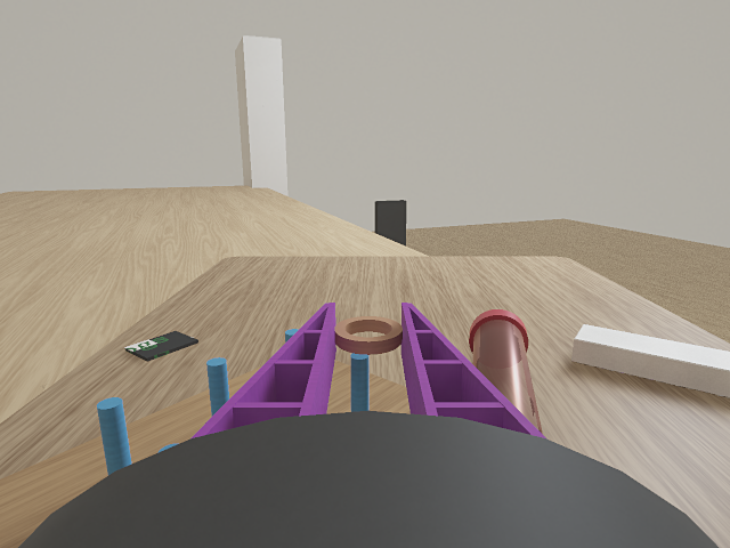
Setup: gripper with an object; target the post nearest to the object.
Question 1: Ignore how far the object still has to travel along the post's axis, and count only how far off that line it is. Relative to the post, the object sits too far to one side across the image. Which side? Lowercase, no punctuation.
right
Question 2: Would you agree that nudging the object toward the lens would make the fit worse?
Yes
